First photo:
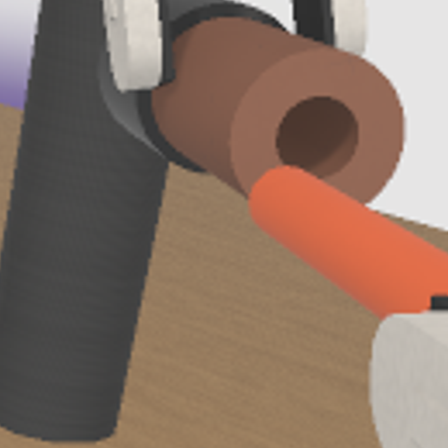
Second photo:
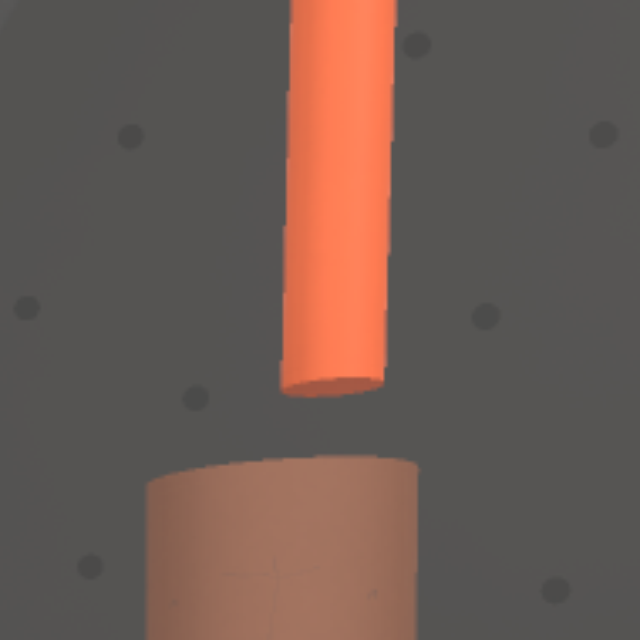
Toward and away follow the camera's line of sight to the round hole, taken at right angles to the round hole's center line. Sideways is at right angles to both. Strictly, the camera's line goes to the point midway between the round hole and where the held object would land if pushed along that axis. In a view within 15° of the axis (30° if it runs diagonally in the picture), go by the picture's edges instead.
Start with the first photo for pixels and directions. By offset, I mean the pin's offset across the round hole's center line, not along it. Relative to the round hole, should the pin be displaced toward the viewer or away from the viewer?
Away from the viewer

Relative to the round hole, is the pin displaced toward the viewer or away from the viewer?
Toward the viewer

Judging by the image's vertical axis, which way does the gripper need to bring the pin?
Up

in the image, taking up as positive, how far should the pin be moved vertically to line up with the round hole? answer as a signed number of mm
+7 mm
